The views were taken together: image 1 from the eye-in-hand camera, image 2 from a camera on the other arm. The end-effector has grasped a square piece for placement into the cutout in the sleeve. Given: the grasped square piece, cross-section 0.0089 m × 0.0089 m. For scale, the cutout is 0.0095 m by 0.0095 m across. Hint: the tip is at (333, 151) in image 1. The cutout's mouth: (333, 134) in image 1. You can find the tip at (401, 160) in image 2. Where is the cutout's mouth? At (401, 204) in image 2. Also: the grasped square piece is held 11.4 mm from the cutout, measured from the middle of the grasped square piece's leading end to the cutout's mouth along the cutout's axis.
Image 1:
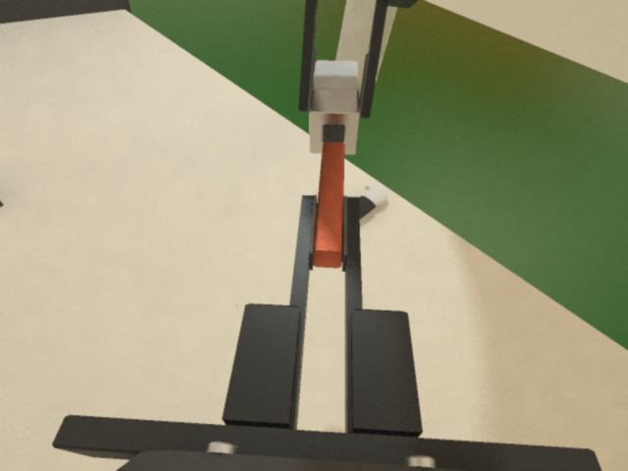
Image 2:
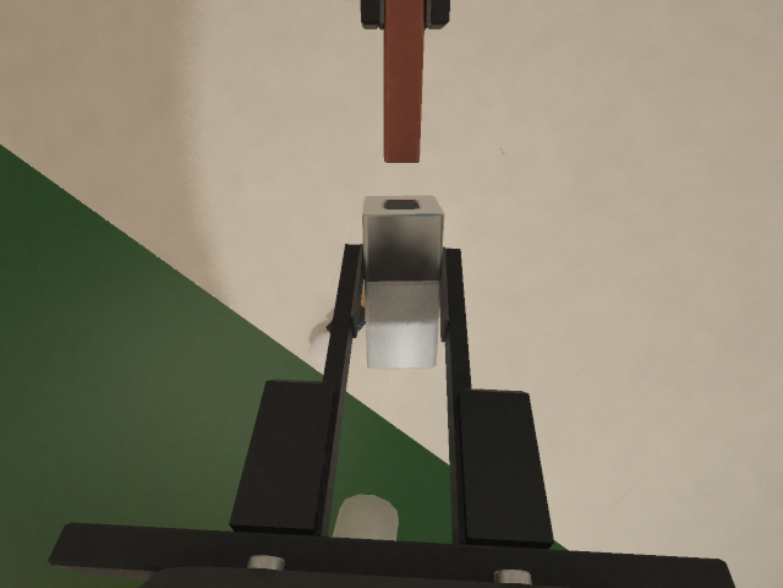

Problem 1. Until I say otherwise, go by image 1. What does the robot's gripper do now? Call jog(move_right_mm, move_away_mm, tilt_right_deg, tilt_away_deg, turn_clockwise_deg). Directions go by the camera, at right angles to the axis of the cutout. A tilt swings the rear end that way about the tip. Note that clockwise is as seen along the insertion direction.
jog(-0.2, 0.2, 1, 0, 0)
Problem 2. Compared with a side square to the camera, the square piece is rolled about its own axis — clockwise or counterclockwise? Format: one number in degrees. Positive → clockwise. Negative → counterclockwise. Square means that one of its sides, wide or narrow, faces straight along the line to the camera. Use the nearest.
-1
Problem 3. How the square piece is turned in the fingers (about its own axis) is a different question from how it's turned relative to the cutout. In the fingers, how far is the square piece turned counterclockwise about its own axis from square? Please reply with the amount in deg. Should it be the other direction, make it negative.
0
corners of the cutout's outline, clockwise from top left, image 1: (322, 124), (345, 125), (344, 144), (322, 143)
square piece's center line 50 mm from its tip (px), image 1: (327, 250)
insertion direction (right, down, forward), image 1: [0.06, -0.78, 0.63]
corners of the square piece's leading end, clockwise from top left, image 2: (383, 157), (417, 157), (420, 163), (384, 162)
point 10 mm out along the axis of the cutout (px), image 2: (402, 165)
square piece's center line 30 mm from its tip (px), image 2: (403, 22)
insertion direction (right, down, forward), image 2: [0.00, 0.90, 0.44]
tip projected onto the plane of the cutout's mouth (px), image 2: (400, 204)
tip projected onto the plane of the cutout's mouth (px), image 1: (334, 134)
